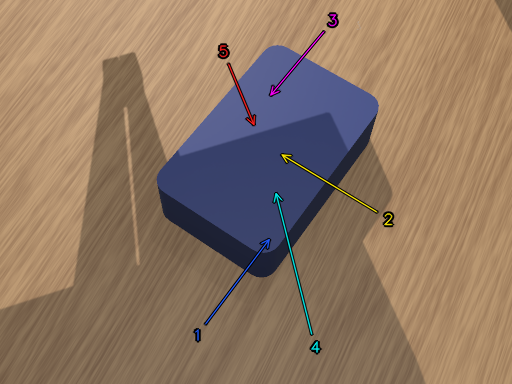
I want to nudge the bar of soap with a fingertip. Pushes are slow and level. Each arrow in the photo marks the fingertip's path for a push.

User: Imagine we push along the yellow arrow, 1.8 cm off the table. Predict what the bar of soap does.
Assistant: It slides along with almost no turn.

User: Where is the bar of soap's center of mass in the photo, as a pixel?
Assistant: (269, 157)
